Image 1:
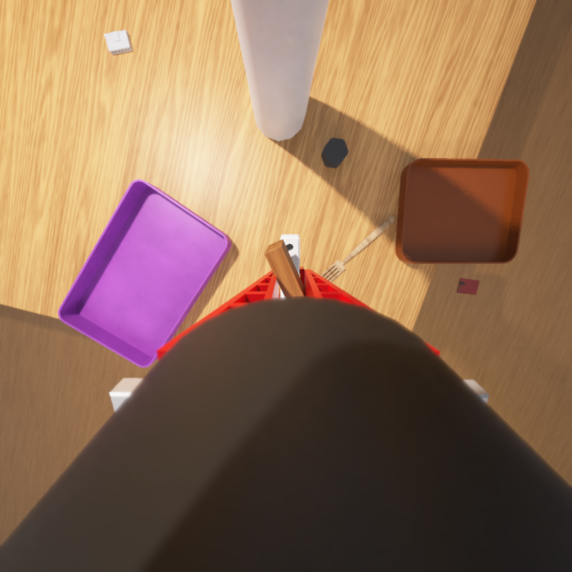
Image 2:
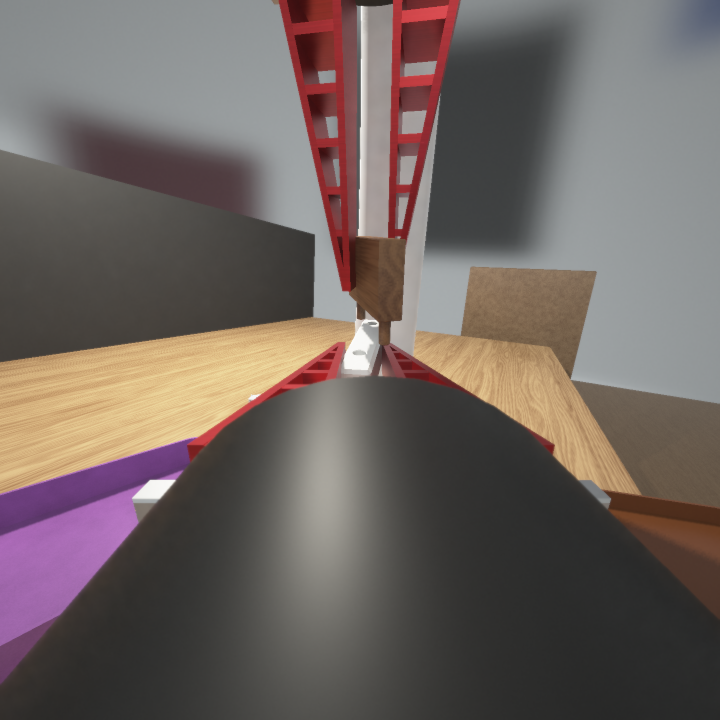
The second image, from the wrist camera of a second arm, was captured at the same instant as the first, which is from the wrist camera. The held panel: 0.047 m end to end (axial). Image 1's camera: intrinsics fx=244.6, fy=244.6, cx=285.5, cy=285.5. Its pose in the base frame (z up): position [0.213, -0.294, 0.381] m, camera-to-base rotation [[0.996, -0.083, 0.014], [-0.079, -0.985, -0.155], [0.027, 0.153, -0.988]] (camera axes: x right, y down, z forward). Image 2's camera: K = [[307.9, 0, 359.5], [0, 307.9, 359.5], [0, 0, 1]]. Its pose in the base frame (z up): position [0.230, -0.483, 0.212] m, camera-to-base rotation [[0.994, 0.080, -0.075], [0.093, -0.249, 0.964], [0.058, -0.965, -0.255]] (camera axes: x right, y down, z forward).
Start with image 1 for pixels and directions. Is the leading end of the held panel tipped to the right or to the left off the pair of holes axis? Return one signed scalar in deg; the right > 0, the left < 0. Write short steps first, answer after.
Leading end at [292, 274]
30 mm back along its center line: [292, 285]
If it were straight, that would be at [292, 286]
The difference has a component of 0.5 px to the right
At about 1.45 px/mm, that's 0.5 / 1.45 = 0.3 mm
Its tail end leans asin(0.3 / 30) = 1° that way, so its leading end points to the left
=> -1
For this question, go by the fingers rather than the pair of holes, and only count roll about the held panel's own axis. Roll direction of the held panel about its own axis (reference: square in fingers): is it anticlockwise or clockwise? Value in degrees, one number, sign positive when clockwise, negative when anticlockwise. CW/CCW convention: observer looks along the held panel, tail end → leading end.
-24
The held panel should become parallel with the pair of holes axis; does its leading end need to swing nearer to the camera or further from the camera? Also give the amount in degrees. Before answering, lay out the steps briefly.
If it were straight, the held panel would be seen about 16° from end-on
It's seen about 15° from end-on
Its tail end leans 16 - 15 = 1° nearer to the camera, so its leading end points further from the camera
=> 1° nearer
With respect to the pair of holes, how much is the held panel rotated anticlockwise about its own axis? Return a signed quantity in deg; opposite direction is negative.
+24
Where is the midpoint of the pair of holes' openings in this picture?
[289, 276]
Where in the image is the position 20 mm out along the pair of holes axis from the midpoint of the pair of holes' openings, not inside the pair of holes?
[289, 283]
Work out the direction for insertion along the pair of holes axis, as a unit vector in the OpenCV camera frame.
[0.02, -0.33, 0.95]
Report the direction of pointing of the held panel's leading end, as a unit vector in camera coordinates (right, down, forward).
[0.01, -0.31, 0.95]
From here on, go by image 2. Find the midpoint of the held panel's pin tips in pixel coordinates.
[371, 329]
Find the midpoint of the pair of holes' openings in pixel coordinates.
[366, 336]
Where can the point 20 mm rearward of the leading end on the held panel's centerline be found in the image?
[371, 293]
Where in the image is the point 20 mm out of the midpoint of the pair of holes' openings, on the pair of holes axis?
[366, 299]
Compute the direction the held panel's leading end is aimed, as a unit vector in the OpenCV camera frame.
[0.01, 0.92, 0.40]
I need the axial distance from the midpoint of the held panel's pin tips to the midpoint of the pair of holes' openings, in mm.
2.9
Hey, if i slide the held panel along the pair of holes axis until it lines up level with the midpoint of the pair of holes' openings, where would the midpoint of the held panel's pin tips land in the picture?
[371, 334]
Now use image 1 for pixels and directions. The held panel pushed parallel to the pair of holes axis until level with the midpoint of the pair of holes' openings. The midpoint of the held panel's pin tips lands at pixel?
[292, 273]
